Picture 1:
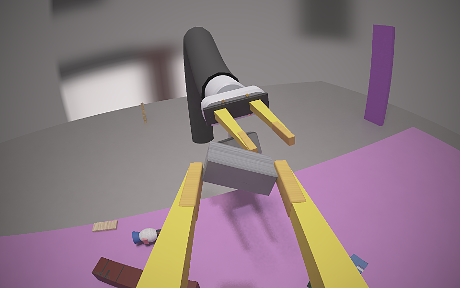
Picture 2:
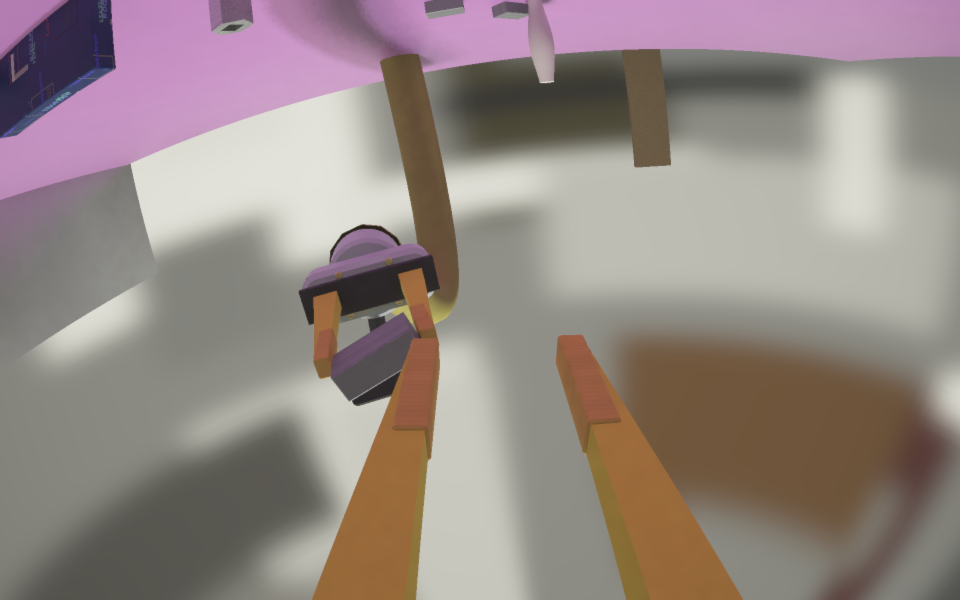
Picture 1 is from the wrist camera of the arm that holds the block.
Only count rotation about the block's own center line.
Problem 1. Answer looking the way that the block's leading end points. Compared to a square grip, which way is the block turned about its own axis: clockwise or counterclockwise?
clockwise
